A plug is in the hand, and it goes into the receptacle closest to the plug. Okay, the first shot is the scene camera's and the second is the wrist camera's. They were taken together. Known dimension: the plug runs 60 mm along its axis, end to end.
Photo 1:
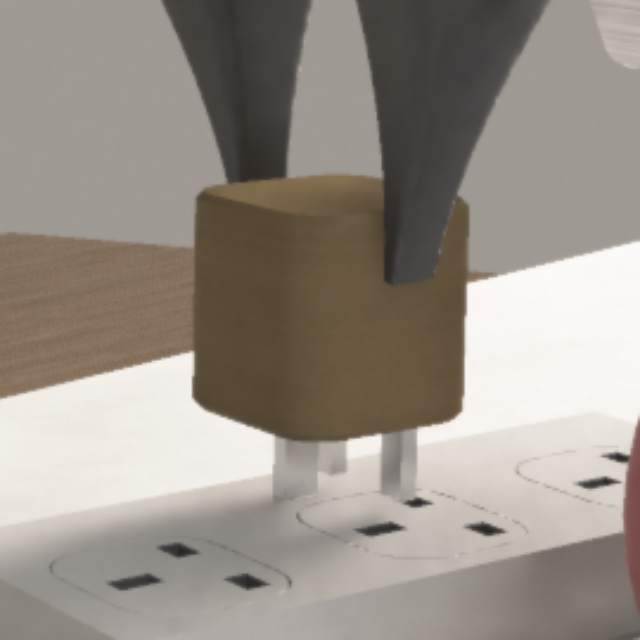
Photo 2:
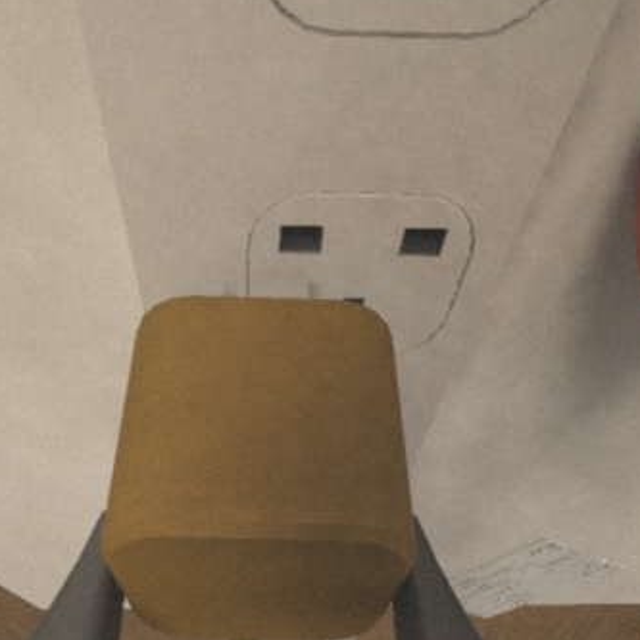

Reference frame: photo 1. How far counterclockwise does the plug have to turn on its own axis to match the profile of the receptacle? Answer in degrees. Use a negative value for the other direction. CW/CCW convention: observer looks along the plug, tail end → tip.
0.0
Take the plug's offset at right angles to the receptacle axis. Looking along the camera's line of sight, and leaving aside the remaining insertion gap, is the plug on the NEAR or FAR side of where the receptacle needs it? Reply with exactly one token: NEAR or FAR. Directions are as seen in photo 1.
FAR
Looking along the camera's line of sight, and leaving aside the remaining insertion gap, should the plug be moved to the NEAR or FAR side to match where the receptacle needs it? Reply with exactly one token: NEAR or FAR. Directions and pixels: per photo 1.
NEAR
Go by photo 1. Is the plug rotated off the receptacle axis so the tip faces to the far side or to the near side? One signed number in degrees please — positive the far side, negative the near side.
-1.0
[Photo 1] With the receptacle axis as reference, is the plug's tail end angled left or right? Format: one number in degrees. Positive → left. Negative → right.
-0.3
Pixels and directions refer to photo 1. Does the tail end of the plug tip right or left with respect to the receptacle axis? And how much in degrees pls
Right, 0.3°
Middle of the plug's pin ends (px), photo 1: (325,491)
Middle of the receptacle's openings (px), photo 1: (410,522)
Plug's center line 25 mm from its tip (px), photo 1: (328,368)
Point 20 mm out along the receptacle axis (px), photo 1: (412,423)
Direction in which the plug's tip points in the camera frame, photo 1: [-0.01, 0.99, 0.14]
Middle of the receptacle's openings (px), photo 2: (353,286)
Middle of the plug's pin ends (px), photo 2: (265,328)
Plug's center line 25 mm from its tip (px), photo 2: (262,425)
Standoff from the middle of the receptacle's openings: 0.0033 m
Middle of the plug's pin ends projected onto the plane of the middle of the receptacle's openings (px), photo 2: (265,316)
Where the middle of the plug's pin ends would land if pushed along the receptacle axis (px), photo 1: (325,507)
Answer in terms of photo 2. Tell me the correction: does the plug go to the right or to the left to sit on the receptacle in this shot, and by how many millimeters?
To the right, 17.8 millimeters
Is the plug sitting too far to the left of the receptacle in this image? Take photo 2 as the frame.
Yes
